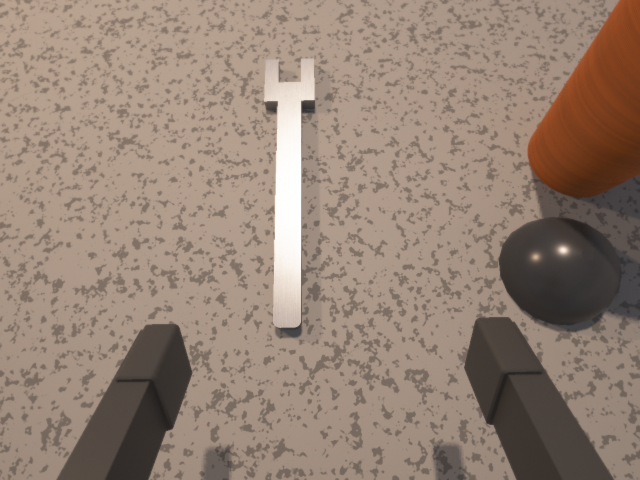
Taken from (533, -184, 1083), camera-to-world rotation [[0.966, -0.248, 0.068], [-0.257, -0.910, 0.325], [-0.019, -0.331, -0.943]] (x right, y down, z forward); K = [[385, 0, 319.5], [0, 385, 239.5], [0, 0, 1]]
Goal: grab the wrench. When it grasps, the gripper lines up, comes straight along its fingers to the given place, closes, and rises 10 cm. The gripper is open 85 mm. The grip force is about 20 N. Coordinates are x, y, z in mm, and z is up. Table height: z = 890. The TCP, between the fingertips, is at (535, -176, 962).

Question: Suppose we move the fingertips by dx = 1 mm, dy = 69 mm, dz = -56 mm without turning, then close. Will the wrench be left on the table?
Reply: Yes.

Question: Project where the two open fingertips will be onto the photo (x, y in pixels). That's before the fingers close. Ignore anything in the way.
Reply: (206, 217) and (377, 213)

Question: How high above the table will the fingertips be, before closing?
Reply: 16 mm

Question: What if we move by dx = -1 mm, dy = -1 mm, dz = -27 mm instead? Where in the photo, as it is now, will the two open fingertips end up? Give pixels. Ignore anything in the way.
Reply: (209, 359) and (442, 354)

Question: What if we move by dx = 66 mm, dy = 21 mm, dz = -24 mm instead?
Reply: (368, 255) and (587, 250)

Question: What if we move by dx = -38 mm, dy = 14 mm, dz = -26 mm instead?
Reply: (105, 343) and (333, 338)

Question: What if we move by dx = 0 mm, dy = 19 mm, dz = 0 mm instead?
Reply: (178, 290) and (445, 284)
